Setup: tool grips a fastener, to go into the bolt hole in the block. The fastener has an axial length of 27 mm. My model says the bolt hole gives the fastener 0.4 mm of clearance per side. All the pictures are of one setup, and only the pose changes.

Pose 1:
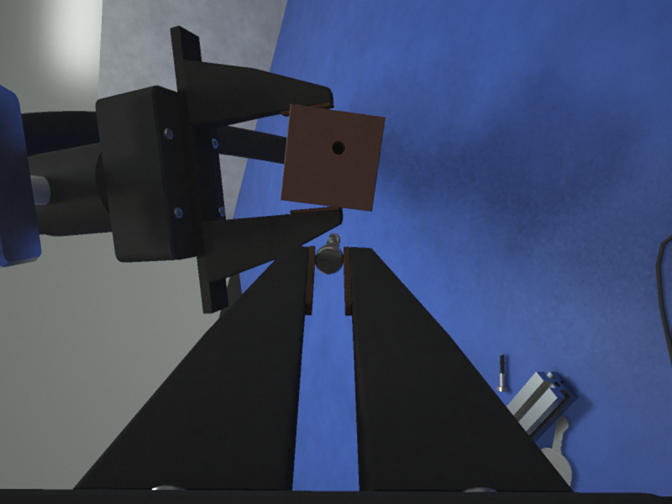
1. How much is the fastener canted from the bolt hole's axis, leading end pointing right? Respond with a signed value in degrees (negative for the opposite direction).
5

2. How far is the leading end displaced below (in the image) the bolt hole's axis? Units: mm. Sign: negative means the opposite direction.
30.8

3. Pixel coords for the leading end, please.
(334, 238)

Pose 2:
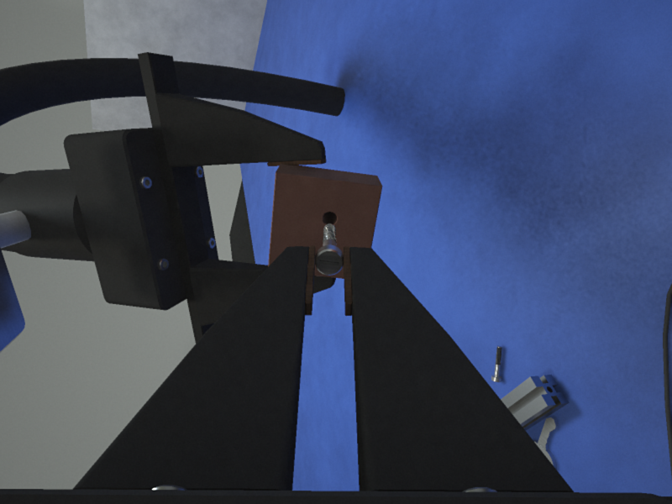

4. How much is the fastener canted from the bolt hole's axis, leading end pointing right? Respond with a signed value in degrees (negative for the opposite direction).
0

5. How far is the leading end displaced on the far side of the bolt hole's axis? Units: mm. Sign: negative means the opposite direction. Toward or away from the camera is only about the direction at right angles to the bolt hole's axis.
0.0

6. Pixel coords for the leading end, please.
(329, 229)

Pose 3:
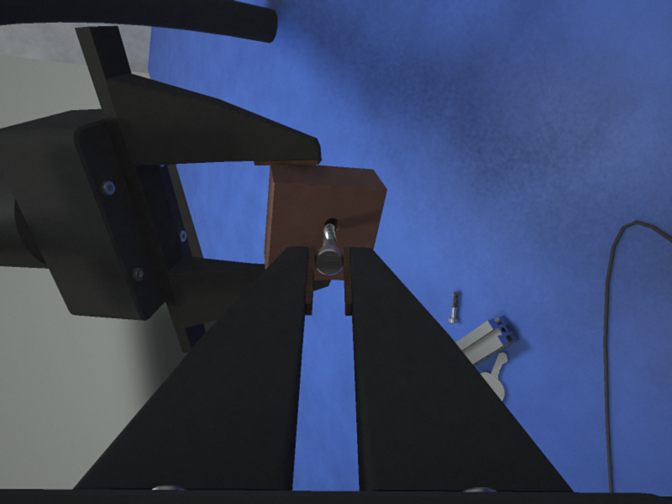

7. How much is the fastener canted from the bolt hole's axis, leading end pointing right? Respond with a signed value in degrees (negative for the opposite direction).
6

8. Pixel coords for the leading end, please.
(329, 229)

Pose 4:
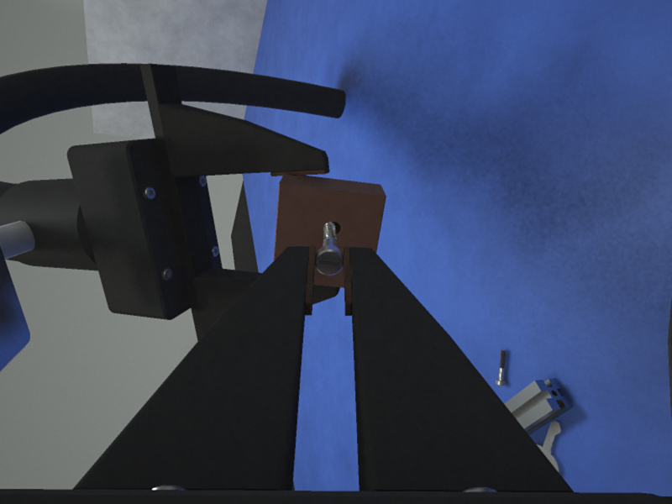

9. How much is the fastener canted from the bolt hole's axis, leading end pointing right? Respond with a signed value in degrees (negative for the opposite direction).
0

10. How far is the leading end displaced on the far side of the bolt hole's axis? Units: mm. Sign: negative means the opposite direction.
-3.8

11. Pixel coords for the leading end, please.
(329, 227)

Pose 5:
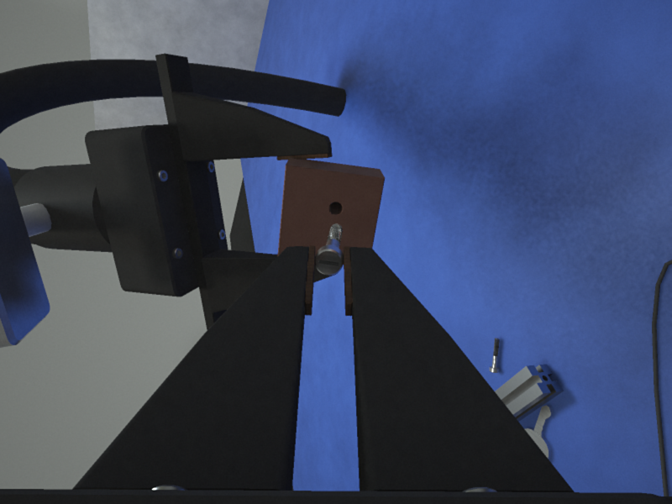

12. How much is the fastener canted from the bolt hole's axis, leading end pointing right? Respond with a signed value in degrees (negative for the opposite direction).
5

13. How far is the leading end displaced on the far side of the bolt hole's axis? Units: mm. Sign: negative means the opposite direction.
0.4

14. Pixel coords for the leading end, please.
(336, 229)

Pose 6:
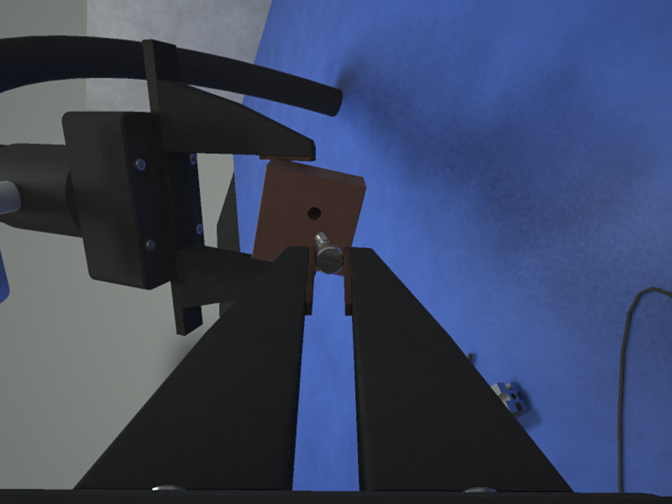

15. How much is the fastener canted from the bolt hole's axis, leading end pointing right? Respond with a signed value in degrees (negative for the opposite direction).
-6

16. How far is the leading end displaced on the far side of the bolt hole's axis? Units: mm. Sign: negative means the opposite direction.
2.0

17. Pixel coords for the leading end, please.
(321, 238)

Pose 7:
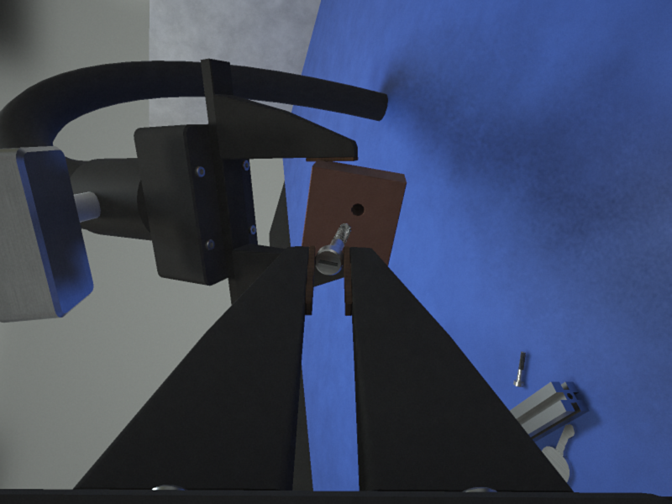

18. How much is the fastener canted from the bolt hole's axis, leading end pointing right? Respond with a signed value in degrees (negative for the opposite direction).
5

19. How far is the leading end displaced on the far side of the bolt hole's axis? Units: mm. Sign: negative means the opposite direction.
-1.3

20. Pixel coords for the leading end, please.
(345, 229)

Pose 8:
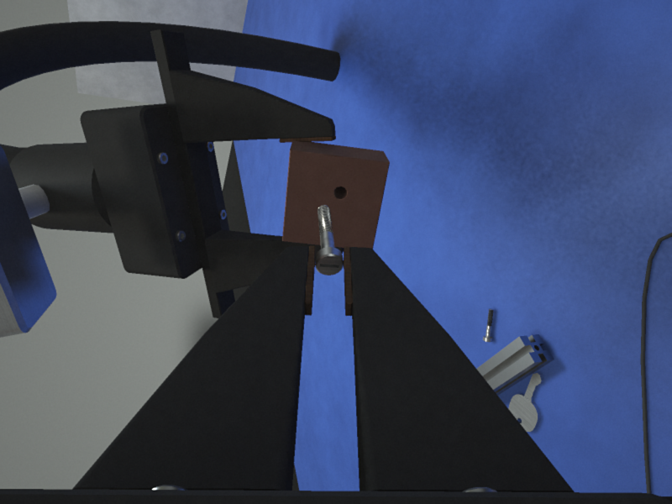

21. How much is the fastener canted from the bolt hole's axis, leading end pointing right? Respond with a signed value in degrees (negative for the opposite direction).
-2

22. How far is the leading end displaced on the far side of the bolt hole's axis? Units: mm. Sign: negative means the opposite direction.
-3.4

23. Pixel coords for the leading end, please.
(323, 210)
